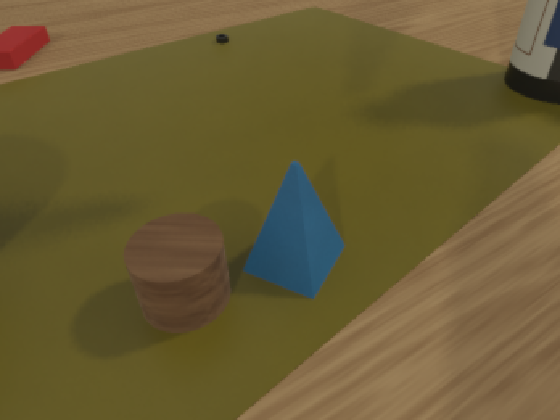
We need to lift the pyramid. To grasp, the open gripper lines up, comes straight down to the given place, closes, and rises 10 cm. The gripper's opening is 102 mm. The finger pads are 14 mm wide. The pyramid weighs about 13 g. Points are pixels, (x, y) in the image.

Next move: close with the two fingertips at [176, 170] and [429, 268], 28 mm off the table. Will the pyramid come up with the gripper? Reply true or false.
true
